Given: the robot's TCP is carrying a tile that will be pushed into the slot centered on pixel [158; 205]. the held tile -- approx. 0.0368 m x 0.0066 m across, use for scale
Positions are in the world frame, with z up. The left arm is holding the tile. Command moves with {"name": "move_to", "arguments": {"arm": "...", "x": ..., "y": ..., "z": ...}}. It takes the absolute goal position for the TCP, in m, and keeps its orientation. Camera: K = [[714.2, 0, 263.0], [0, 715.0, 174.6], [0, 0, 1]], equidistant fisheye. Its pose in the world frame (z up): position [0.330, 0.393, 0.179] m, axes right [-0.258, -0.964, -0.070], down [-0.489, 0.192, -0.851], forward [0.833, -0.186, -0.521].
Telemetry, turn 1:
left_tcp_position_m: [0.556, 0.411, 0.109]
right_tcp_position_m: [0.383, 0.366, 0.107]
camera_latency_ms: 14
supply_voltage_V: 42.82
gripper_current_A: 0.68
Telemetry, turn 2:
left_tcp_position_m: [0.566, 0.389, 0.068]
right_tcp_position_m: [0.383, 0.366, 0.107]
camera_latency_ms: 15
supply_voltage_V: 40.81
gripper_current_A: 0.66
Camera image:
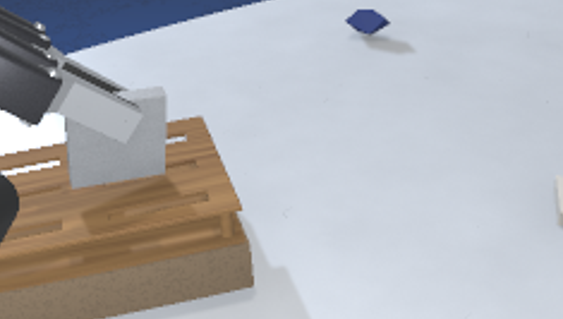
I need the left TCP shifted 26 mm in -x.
{"name": "move_to", "arguments": {"arm": "left", "x": 0.540, "y": 0.389, "z": 0.068}}
